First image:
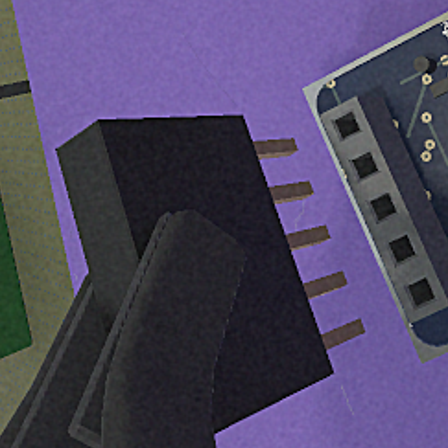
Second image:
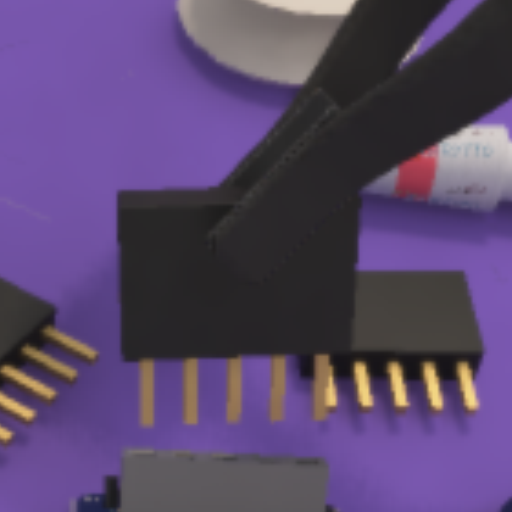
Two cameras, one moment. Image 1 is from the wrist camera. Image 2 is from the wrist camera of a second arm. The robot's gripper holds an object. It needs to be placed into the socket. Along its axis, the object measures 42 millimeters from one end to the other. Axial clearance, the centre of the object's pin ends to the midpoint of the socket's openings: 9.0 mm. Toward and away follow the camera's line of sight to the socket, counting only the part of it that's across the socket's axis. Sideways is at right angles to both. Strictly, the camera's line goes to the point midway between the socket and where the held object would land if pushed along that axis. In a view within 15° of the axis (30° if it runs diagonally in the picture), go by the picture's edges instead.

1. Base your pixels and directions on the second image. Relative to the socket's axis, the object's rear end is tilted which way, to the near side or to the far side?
Near side
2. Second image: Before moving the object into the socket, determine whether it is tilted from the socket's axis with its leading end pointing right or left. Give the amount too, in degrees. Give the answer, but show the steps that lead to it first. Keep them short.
Leading end at (233, 420)
30 mm back along its center line: (236, 261)
If it were straight, that would be at (248, 252)
The difference has a component of 11.4 px left
At about 5.67 px/mm, that's 11.4 / 5.67 = 2.0 mm
Its rear end leans asin(2.0 / 30) = 4° that way, so its leading end points right
So: Right, 4 deg
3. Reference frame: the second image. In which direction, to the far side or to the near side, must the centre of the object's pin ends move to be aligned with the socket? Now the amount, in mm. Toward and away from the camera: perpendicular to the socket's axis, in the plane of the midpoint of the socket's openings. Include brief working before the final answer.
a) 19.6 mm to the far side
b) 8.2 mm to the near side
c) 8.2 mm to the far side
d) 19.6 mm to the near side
The second image: leading end at (233, 420), socket at (224, 457)
The first image: leading end at (323, 234), socket at (382, 206)
Let g be the gap along the axis, d the offset away from the second image's camera, and s the offset to the right in the second image
s ≈ 1.0 mm
In the second image it looks 6.9 mm out along the axis: 0.97 g + 0.22 d = 6.9
In the first image it looks 10.8 mm out along the axis: 0.34 g - 0.94 d = 10.8
Solving: g = 9.0 mm, d = -8.2 mm
So: c
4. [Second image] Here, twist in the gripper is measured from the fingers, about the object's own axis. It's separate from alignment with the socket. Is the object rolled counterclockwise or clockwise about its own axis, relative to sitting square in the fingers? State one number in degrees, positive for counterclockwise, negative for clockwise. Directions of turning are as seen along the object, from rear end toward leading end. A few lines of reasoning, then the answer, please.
Across its leading end, its midline runs from (141, 423) to (325, 416)
Square in the fingers, that would run from (141, 425) to (324, 414)
So it's rolled about 3° clockwise
So: -3
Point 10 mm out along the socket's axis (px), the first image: (363, 213)
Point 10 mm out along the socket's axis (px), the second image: (229, 405)
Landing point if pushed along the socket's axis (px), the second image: (229, 467)
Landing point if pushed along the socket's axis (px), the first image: (342, 226)
